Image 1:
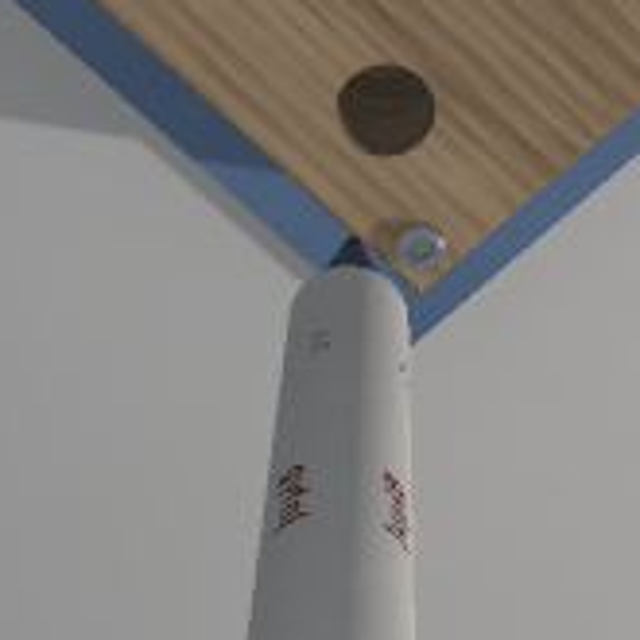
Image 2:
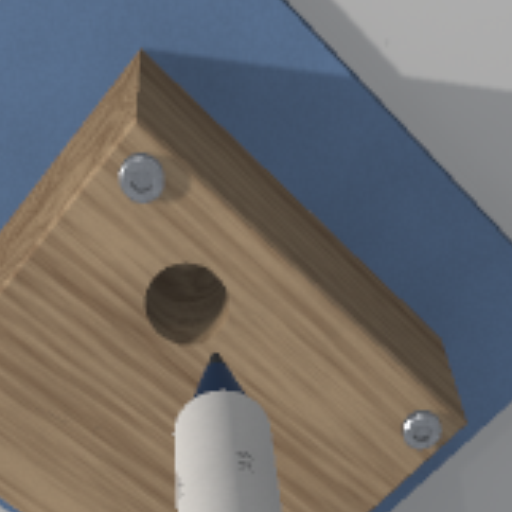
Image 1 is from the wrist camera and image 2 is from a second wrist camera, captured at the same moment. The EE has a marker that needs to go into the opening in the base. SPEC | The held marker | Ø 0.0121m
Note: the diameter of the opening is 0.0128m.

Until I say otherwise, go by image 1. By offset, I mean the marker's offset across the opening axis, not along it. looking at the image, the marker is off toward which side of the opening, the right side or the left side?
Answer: the left side
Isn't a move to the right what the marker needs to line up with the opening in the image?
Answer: Yes
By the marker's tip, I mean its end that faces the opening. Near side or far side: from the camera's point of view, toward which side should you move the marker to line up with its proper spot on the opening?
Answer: Near side
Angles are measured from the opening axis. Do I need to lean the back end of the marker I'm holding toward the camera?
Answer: No.
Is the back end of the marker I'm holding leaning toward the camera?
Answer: Yes.
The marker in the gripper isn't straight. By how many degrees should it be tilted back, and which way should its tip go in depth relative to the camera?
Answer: 3°, tip toward the camera
